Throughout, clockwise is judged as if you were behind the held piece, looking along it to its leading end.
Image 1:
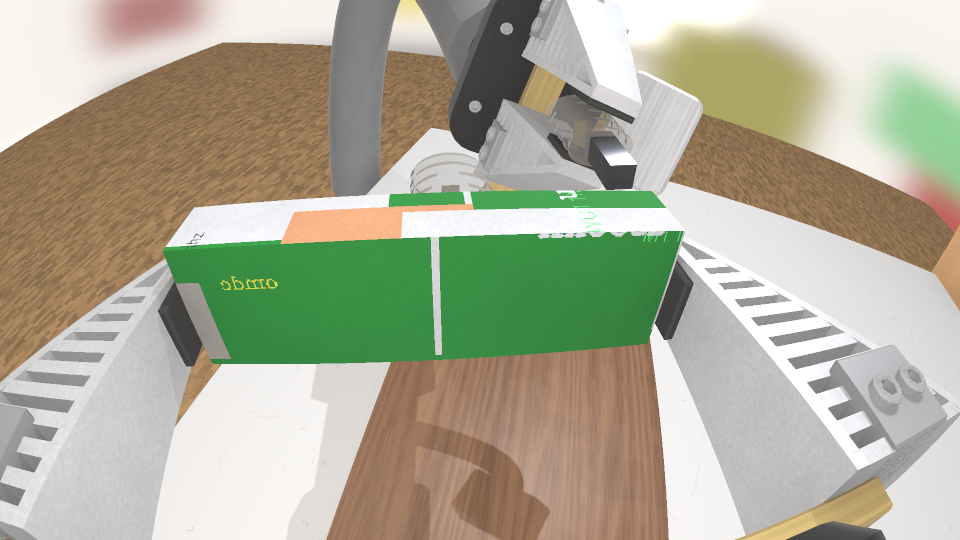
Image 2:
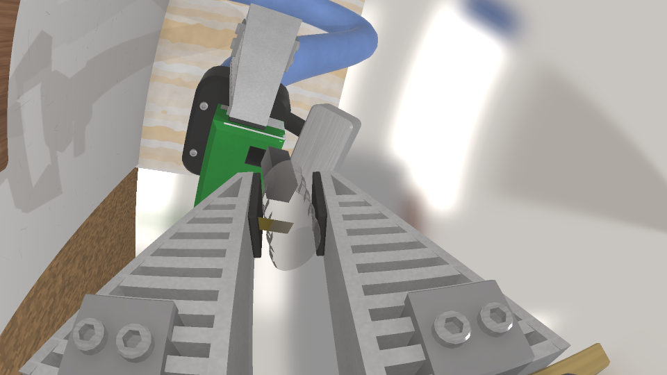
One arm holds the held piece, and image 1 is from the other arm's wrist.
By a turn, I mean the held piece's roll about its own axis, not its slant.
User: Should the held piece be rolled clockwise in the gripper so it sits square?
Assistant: no
